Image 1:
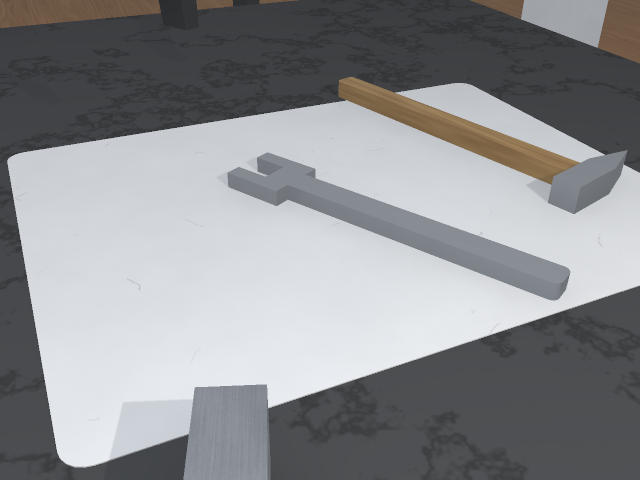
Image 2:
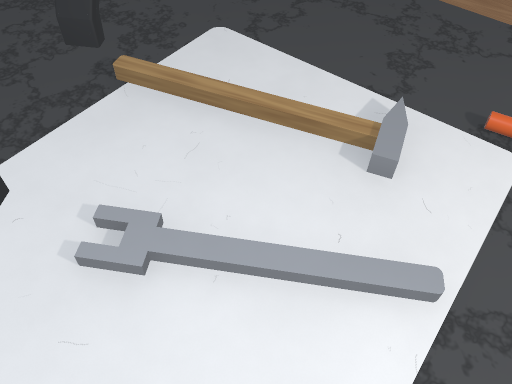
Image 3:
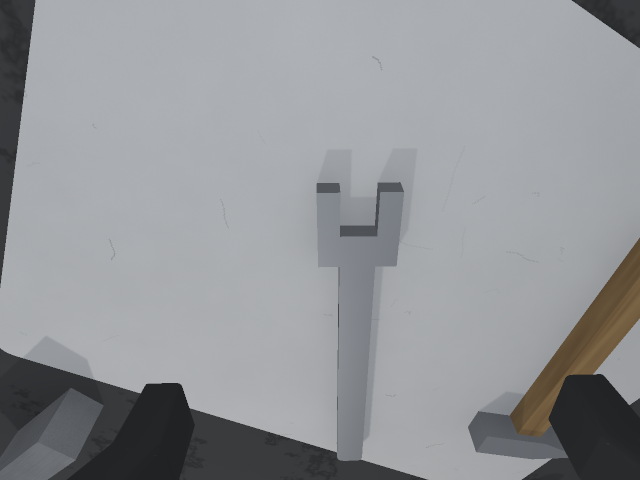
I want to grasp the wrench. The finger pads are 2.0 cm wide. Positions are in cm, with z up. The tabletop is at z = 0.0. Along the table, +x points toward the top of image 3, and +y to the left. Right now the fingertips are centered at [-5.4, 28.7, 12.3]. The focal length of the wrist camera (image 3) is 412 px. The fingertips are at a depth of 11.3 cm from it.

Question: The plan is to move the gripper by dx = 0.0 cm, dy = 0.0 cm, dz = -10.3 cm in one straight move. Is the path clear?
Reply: Yes

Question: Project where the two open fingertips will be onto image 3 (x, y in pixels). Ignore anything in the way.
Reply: [246, 222] and [454, 216]

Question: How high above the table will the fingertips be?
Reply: 2.0 cm

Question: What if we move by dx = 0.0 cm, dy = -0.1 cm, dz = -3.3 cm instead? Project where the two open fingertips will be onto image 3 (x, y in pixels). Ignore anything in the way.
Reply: [216, 323] and [511, 315]

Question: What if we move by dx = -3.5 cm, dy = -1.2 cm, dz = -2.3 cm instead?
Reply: [254, 412] and [529, 407]

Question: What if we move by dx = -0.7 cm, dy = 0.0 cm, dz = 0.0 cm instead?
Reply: [193, 422] and [548, 415]

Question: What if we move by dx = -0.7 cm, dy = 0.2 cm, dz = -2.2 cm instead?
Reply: [204, 363] and [511, 356]

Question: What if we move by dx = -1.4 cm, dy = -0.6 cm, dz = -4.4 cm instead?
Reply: [240, 331] and [504, 325]

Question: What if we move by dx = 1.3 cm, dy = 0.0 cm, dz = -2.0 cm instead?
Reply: [199, 320] and [537, 312]
